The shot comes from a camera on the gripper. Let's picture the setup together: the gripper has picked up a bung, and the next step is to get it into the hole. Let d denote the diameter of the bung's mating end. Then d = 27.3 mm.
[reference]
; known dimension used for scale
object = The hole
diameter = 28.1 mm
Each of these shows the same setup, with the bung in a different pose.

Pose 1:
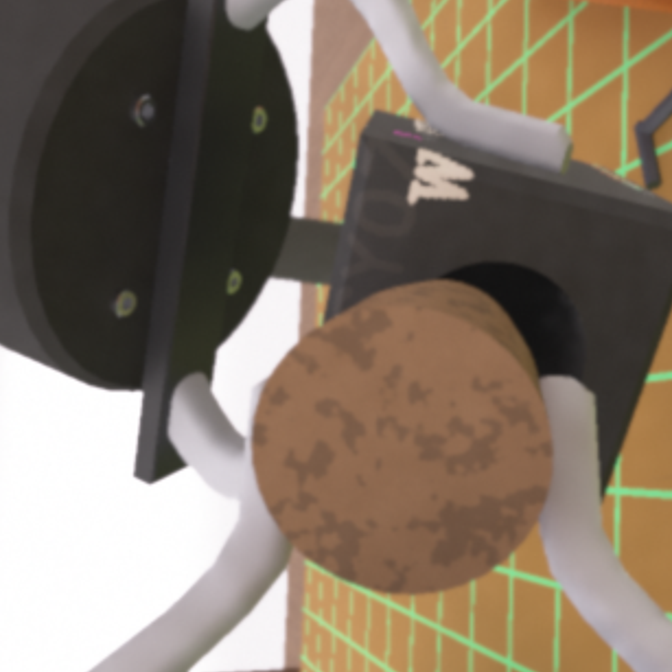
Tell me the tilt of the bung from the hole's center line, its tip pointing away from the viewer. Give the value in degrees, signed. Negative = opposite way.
8

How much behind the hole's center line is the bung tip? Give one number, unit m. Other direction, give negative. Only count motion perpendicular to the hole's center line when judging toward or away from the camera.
-0.0017
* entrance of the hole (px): (491, 356)
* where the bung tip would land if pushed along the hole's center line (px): (440, 355)

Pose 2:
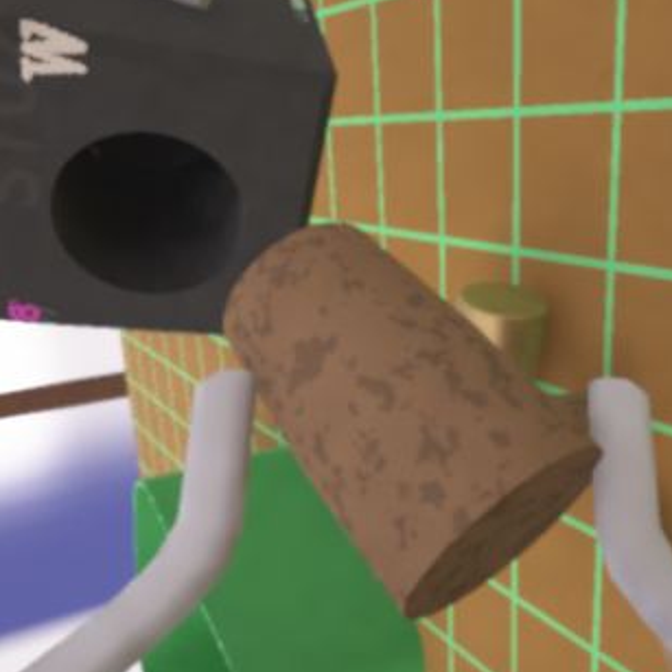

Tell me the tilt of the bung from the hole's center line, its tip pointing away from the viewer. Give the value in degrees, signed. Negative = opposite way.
-12

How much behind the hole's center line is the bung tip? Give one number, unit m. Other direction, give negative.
-0.0044
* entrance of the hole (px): (151, 218)
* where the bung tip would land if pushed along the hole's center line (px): (279, 188)

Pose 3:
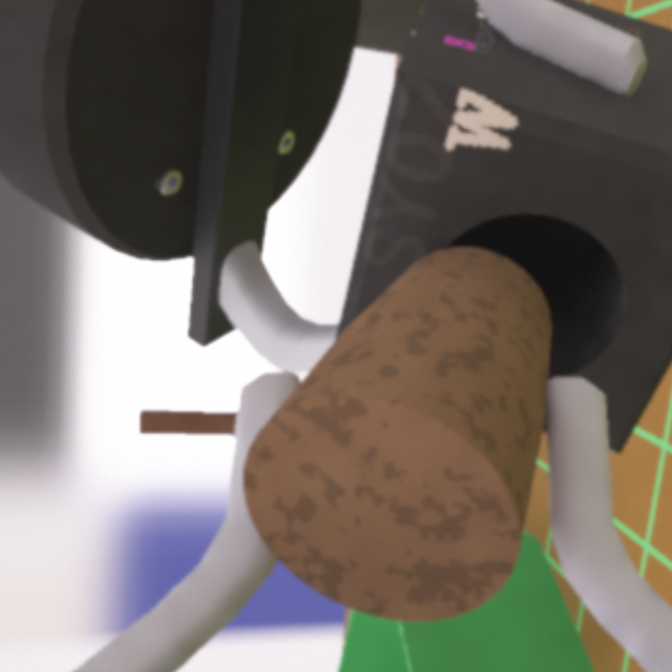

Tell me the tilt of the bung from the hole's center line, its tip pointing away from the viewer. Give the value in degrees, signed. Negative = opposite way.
5

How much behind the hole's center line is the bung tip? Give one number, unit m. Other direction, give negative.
0.0017
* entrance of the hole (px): (524, 305)
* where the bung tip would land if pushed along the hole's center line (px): (471, 311)

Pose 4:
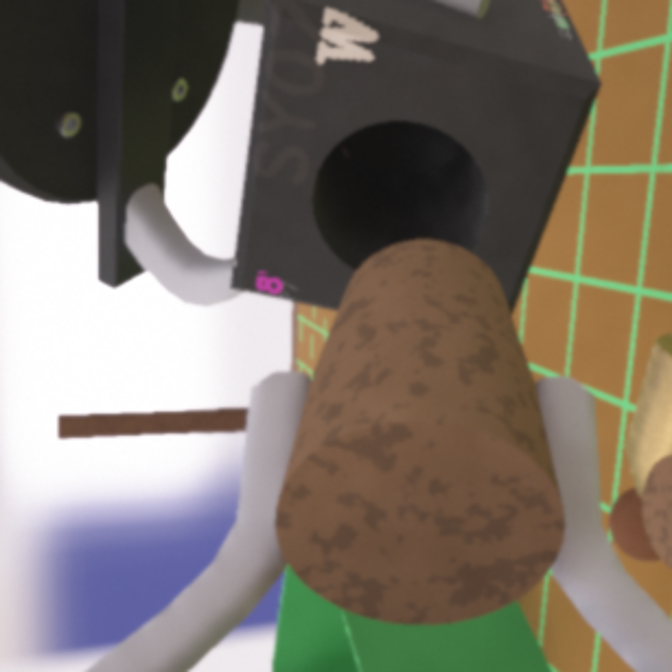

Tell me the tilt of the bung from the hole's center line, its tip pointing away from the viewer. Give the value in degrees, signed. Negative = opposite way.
2

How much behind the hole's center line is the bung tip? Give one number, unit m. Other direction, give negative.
0.0040
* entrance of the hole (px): (400, 207)
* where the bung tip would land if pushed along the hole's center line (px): (424, 230)

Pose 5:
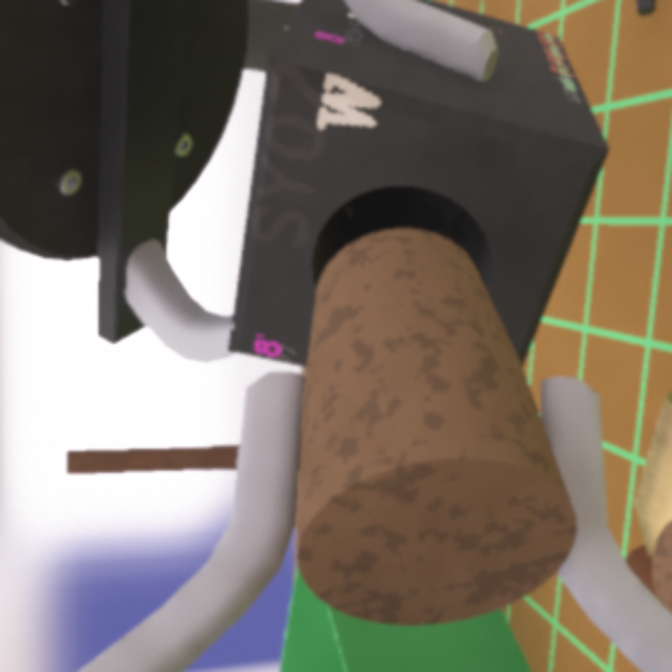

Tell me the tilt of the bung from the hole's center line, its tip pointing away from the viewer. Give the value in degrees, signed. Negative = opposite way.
-7

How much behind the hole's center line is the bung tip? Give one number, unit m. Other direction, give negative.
-0.0038
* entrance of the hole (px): (402, 271)
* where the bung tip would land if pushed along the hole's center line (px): (402, 249)

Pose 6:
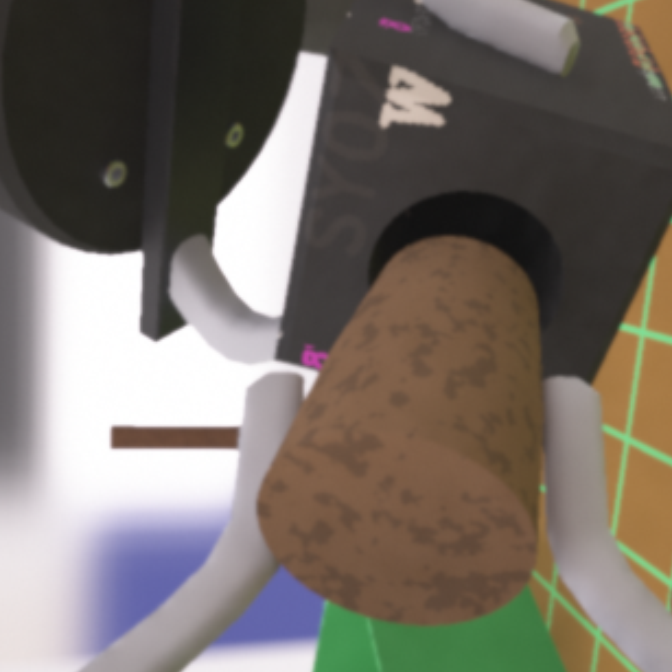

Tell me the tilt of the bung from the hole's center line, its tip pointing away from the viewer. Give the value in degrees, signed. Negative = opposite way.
-2

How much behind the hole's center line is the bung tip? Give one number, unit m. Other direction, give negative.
0.0017
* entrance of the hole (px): (465, 283)
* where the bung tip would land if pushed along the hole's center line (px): (456, 293)

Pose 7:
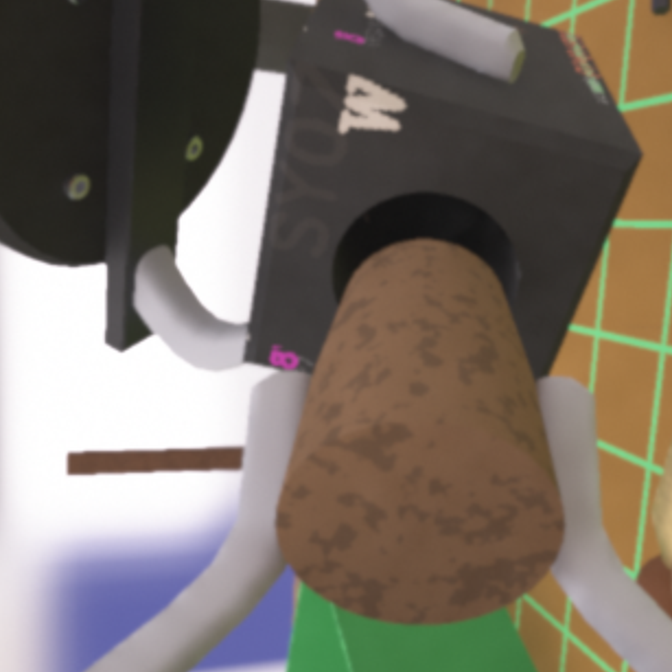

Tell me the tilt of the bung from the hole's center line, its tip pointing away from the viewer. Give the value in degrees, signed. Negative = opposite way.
0

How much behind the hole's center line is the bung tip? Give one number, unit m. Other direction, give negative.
0.0000
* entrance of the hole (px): (425, 281)
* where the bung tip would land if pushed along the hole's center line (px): (425, 281)
